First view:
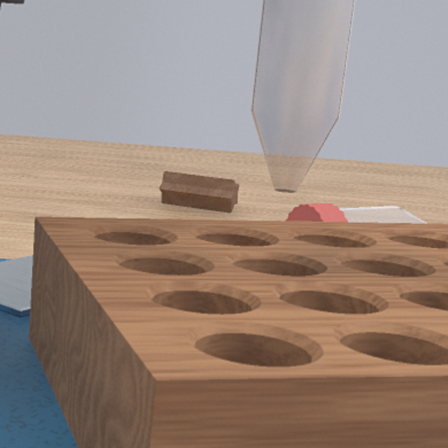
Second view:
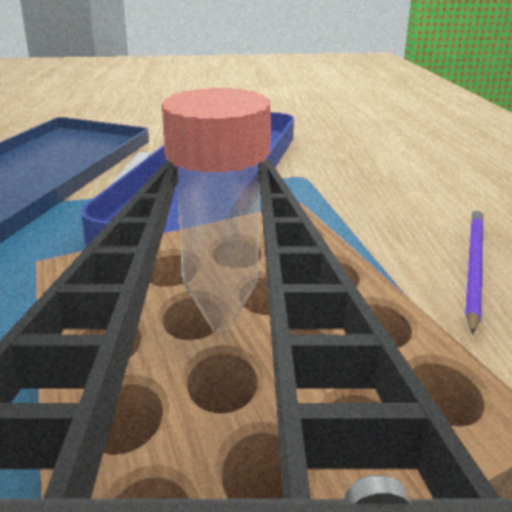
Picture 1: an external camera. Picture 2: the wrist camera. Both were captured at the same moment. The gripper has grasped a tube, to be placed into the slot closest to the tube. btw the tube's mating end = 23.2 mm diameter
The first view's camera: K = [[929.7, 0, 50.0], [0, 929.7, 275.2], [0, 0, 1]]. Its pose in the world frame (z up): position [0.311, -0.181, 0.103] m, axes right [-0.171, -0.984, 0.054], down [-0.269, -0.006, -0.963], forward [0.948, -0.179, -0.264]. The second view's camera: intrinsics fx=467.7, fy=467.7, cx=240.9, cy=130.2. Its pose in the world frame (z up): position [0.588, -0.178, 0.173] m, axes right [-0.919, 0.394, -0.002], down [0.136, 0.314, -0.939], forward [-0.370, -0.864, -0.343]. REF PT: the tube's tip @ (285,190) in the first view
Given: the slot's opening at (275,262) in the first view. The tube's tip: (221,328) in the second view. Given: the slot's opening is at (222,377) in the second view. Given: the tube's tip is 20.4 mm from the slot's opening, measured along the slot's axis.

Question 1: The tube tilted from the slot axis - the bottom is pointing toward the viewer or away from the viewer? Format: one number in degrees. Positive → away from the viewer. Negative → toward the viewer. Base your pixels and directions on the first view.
0
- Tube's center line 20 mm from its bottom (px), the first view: (294,117)
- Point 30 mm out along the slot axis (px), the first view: (288,155)
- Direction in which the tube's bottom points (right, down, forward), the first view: [-0.05, 0.96, 0.26]
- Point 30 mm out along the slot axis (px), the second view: (220,304)
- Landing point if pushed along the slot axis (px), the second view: (222,376)
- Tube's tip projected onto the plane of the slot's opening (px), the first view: (276,262)
